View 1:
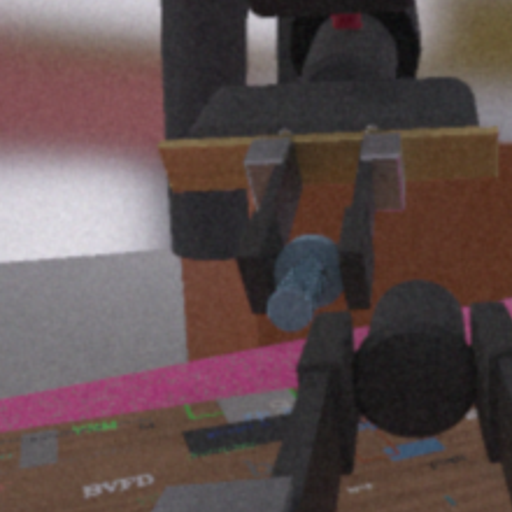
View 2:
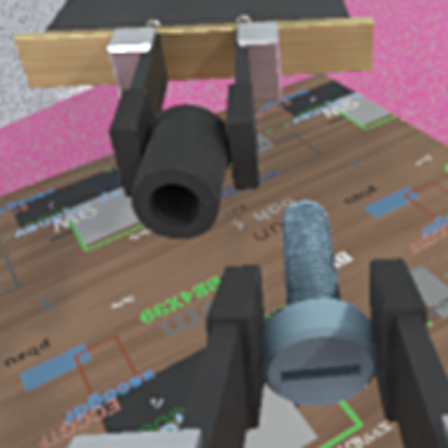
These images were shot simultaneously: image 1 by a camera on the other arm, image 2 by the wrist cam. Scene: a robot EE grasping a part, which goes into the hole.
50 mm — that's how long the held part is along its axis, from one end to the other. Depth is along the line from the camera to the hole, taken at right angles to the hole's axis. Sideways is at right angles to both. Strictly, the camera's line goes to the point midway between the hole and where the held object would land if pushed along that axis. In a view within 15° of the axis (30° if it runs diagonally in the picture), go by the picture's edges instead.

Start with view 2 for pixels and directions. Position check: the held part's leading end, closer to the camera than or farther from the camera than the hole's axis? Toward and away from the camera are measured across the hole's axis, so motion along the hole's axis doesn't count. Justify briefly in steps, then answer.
View 2: tip at (304, 219), hole at (175, 205)
View 1: tip at (289, 311), hole at (418, 323)
Let g be the gap along the axis, d the offset away from view 2's camera, and s the offset to the right in view 2
s ≈ 32.9 mm
In view 2 it looks -4.8 mm out along the axis: 0.57 g + 0.81 d - 0.13 s = -4.8
In view 1 it looks 0.9 mm out along the axis: 0.34 g - 0.89 d - 0.3 s = 0.9
Solving: g = 10.6 mm, d = -8.1 mm
Answer: Closer
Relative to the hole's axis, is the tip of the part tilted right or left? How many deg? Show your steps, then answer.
Tip at (304, 219)
30 mm back along its center line: (313, 302)
If it were straight, that would be at (306, 299)
The difference has a component of 7.4 px right
At about 4.61 px/mm, that's 7.4 / 4.61 = 1.6 mm
Its tail end leans asin(1.6 / 30) = 3° that way, so its tip points left
Answer: 3° left
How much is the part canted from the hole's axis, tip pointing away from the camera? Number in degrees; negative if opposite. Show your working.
Tip at (304, 219)
30 mm back along its center line: (313, 302)
If it were straight, that would be at (306, 299)
The difference has a component of 2.4 px farther from the camera
At about 3.51 px/mm, that's 2.4 / 3.51 = 0.7 mm
Its tail end leans asin(0.7 / 30) = 1° that way, so its tip points closer to the camera
Answer: -1
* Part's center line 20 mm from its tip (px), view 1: (301, 291)
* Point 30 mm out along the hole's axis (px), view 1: (420, 288)
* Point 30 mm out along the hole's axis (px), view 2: (156, 279)
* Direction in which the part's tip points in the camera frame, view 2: [-0.11, -0.65, 0.75]
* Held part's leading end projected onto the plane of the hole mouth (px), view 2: (303, 196)
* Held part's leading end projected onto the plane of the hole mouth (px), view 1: (280, 325)
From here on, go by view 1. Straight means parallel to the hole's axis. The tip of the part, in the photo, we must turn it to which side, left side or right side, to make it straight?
left
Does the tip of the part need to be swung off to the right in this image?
No.
